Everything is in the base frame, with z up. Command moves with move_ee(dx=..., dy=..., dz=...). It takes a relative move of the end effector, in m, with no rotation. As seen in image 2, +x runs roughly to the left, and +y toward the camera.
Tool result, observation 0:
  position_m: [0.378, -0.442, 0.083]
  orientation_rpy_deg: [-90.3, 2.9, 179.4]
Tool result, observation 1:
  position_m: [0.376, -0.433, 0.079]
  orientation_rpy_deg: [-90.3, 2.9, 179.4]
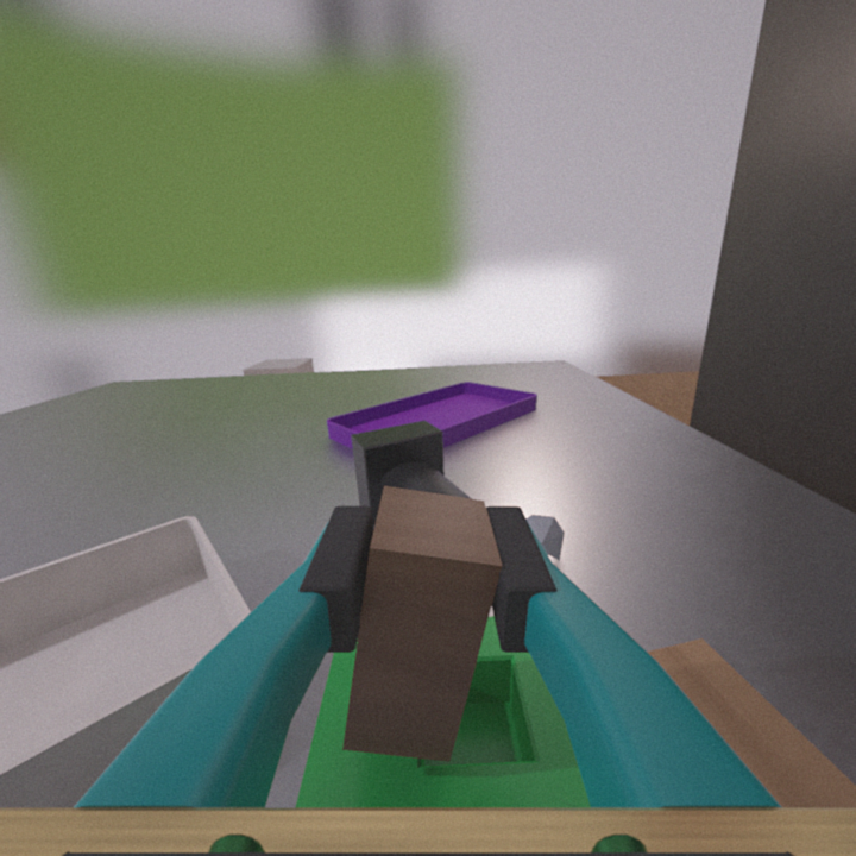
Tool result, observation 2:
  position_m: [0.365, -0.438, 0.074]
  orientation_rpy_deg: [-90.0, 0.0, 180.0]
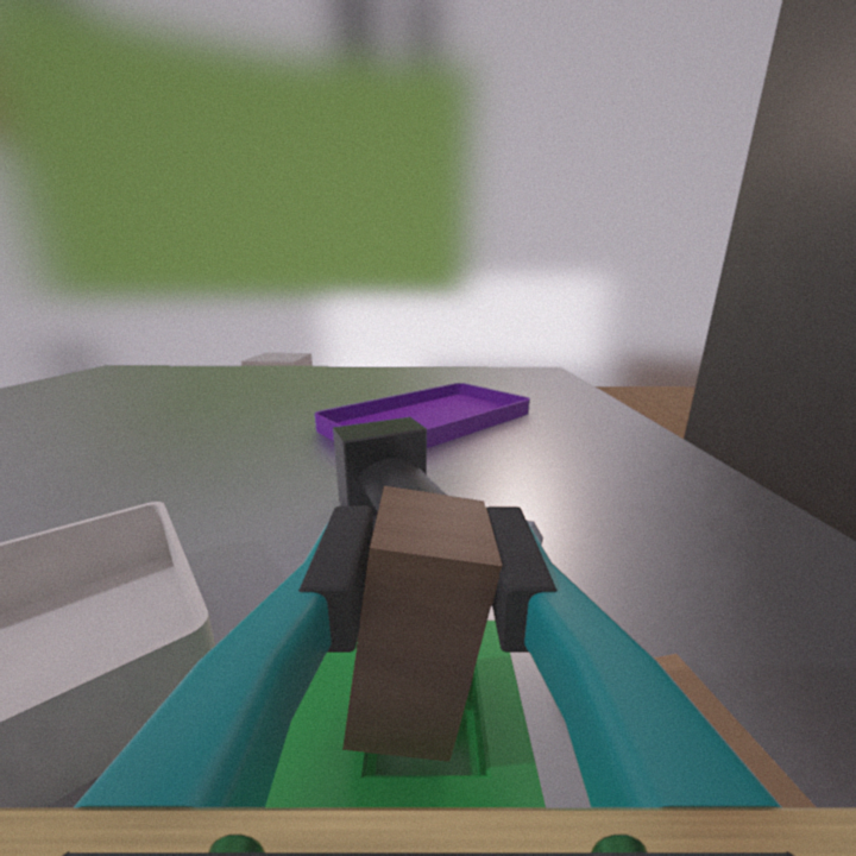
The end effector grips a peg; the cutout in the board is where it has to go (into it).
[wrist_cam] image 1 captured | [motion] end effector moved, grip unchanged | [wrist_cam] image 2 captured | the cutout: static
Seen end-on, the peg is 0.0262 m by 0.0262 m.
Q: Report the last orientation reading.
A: [-90.0, 0.0, 180.0]
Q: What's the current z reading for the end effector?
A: 0.074 m
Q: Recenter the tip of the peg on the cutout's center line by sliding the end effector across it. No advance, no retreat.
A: move_ee(dx=-0.007, dy=-0.001, dz=0.000)
